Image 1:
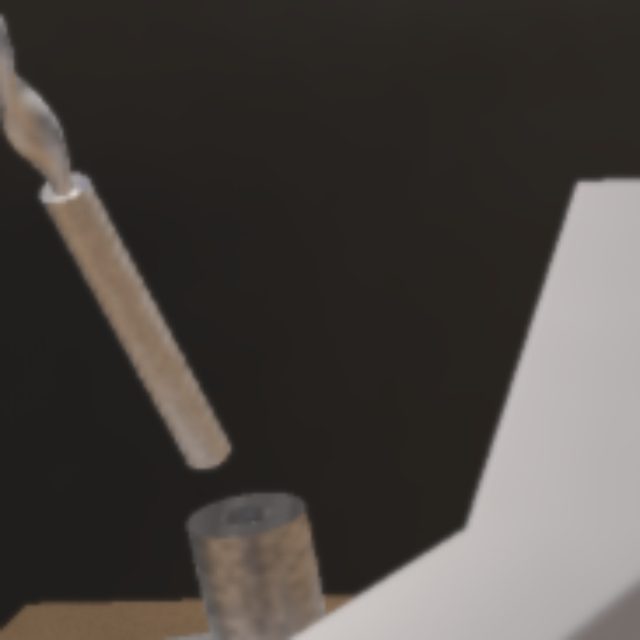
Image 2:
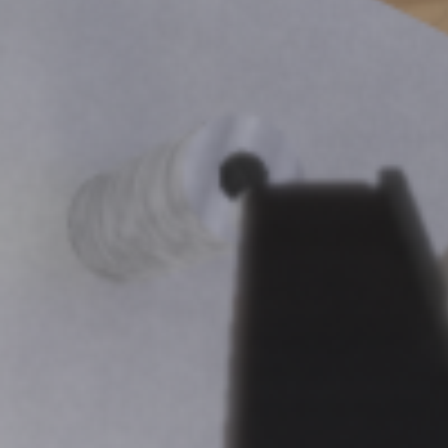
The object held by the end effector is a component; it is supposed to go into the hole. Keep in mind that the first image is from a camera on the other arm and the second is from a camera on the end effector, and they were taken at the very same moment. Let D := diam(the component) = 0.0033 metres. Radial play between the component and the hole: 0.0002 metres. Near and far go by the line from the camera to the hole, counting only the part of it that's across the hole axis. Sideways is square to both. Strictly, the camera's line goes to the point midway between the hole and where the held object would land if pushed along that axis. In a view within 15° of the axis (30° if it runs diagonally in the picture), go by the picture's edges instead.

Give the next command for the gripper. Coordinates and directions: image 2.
Swing the component's back end 6 deg toward the top of the picture and 20 deg away from the viewer, pivoting on its leading end. Move the component 2 mm toward the top of the picture and 4 mm away from the viewer. Then guide it straight in.

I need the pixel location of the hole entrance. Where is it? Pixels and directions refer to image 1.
x=246, y=514

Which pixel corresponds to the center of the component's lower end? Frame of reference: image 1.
x=210, y=456

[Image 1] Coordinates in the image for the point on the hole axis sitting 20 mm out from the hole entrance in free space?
x=196, y=270

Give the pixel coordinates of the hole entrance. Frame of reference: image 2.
x=244, y=178

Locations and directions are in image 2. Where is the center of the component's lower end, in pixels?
x=255, y=215

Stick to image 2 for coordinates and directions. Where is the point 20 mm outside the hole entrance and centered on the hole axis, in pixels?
x=393, y=118

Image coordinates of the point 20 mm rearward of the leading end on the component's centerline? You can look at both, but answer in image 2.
x=314, y=236

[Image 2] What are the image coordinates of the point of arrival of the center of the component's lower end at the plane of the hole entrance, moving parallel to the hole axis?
x=210, y=232

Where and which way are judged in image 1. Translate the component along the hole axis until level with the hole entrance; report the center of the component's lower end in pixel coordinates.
x=227, y=538
